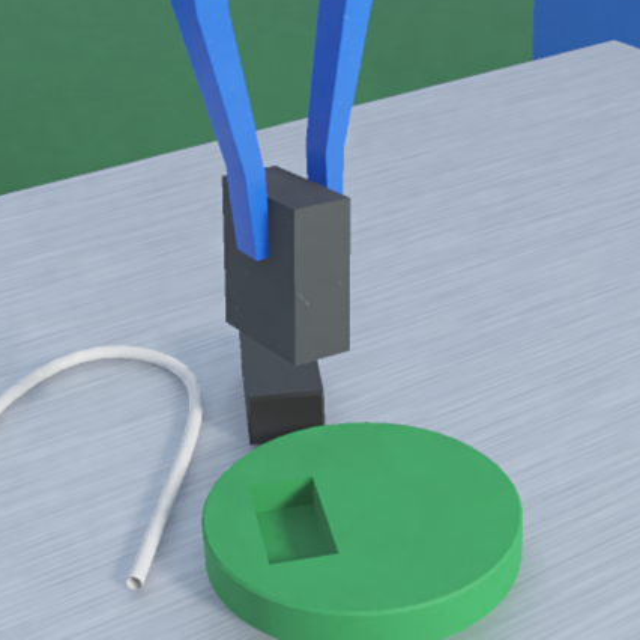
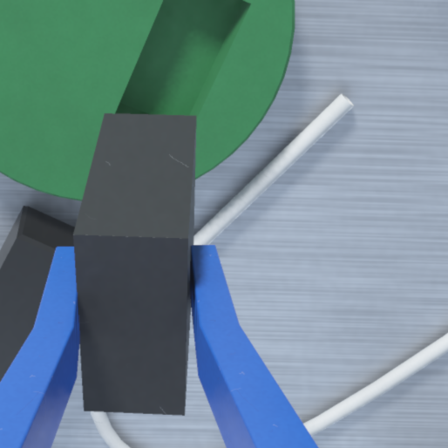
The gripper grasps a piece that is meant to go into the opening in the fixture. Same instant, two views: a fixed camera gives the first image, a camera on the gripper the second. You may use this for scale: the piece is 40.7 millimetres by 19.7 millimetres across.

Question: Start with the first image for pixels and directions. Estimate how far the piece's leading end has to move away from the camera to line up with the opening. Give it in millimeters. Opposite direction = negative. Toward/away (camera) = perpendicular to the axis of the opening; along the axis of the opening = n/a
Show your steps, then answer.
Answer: The first image: leading end at [286, 336], opening at [291, 518]
The second image: leading end at [150, 197], opening at [180, 61]
Let g be the gap along the axis, d the offset away from the first image's camera, and s the offset to the right in the first image
s ≈ 1.6 mm
In the first image it looks 55.9 mm out along the axis: 0.81 g + 0.59 d = 55.9
In the second image it looks -10.9 mm across the axis (right is positive): -0.64 d - 0.77 s = -10.9
Solving: g = 58.0 mm, d = 15.1 mm
Answer: -15.1

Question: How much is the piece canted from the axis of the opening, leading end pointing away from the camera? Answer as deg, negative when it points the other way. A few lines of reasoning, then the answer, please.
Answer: If it were straight, the piece would be seen about 61° from end-on
It's seen about 67° from end-on
Its rear end leans 67 - 61 = 6° away from the camera, so its leading end points toward the camera
Answer: -6

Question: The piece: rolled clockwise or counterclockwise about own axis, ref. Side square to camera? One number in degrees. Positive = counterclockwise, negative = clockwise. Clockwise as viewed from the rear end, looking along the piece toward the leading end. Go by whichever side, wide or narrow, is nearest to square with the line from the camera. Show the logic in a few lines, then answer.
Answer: Across its leading end, its midline runs from [259, 343] to [312, 329]
Square to the camera, that would run from [254, 336] to [317, 335]
So it's rolled about 33° counterclockwise
Answer: 33

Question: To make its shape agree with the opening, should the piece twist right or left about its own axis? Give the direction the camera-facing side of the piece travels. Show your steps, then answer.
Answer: Across its leading end, its midline runs from [259, 343] to [312, 329]
Matched to the opening, that would run from [254, 338] to [317, 333]
So it's rolled about 23° right
Answer: Left

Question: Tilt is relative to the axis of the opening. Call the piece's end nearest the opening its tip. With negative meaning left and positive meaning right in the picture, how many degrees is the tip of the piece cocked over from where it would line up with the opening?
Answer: -2°
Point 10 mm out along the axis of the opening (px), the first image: [290, 492]
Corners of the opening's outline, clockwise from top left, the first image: [248, 485], [312, 476], [338, 553], [269, 564]
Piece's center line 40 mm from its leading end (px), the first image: [284, 214]
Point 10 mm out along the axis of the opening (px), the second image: [182, 73]
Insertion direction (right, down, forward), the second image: [-0.02, -0.50, 0.87]
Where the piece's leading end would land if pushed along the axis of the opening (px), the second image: [146, 103]
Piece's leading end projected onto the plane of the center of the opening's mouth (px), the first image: [295, 490]
